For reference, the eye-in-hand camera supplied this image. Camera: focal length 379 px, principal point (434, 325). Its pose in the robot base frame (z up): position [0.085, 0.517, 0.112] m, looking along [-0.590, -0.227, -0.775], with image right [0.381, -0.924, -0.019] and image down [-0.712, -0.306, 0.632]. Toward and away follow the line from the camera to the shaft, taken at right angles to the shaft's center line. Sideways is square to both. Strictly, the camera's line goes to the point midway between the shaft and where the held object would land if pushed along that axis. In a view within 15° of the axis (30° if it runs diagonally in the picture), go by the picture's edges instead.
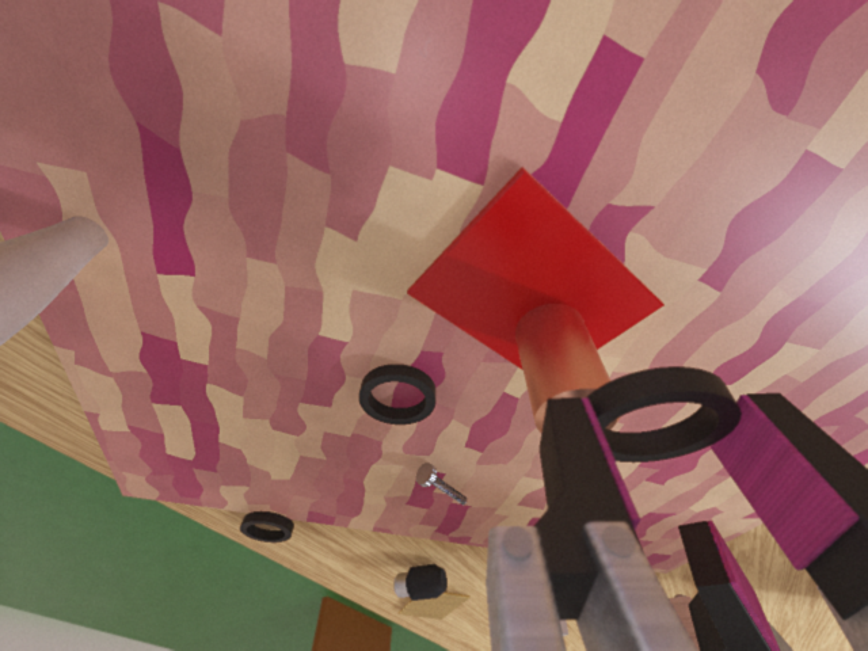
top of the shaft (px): (579, 422)
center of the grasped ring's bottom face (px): (647, 407)
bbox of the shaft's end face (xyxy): [543, 399, 617, 443]
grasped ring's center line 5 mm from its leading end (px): (654, 425)
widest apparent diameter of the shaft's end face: 75 px
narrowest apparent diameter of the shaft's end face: 43 px
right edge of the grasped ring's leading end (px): (726, 389)
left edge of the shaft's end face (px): (545, 432)
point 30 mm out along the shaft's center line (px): (618, 536)
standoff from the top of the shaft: 6.1 mm
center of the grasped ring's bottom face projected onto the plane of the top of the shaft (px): (637, 388)

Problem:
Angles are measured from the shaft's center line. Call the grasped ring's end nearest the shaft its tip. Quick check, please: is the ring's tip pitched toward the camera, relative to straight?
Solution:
Yes

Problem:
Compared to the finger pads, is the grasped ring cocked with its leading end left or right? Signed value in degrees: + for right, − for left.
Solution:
+0.9

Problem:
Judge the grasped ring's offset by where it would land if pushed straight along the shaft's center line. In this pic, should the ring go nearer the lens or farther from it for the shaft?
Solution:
Farther

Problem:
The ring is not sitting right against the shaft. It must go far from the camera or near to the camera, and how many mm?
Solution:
Far from the camera, by 7.3 mm.

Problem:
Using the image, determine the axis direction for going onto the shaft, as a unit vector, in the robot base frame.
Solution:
[0.00, 0.00, -1.00]

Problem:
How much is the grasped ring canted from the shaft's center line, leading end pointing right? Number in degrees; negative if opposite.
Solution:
+3.7

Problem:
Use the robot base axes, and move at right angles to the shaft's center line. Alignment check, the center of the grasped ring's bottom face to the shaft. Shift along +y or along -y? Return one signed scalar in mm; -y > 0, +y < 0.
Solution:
-4.7

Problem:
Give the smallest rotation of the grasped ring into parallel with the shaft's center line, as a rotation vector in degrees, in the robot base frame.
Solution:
[-3, 7, 0]

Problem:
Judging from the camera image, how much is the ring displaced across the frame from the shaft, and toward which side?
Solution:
16.8 mm toward the right

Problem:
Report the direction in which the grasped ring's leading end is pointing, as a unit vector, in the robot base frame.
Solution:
[0.12, 0.04, -0.99]
